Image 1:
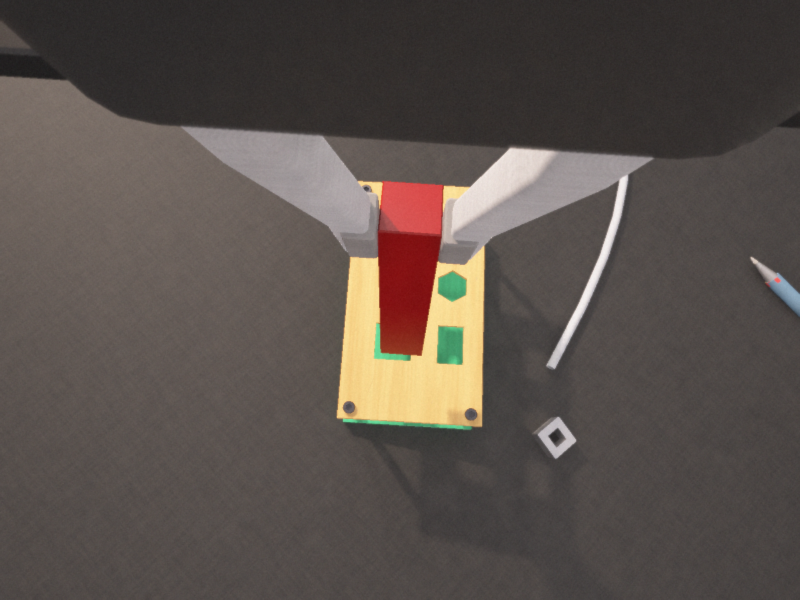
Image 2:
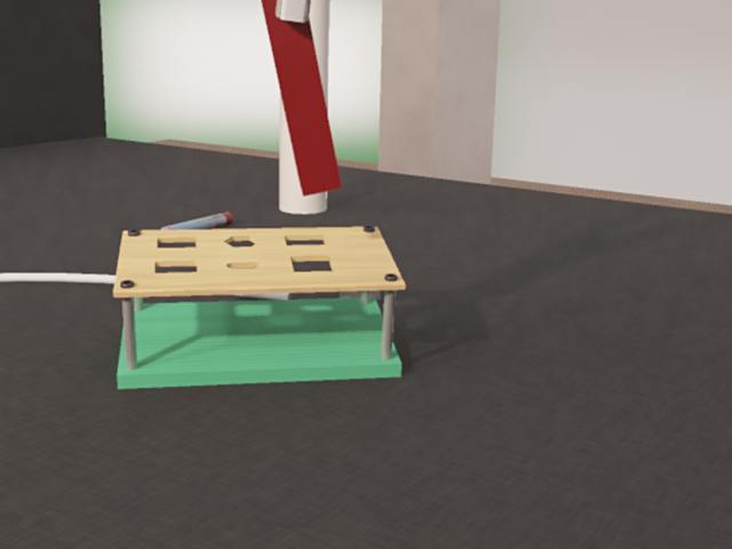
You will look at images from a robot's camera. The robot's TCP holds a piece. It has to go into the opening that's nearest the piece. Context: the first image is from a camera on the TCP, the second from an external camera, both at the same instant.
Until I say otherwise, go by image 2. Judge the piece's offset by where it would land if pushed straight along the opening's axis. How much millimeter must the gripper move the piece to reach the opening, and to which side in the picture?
2.9 mm to the left

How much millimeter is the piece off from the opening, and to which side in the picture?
2.9 mm to the right

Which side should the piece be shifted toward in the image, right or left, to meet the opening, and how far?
Left, 2.9 mm

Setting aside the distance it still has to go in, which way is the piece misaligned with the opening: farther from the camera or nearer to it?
Farther

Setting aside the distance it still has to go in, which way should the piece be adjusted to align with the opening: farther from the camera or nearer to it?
Nearer

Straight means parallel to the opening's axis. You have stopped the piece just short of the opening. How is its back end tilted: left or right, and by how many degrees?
Left, 12°

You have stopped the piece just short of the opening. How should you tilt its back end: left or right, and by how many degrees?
Right, 12°
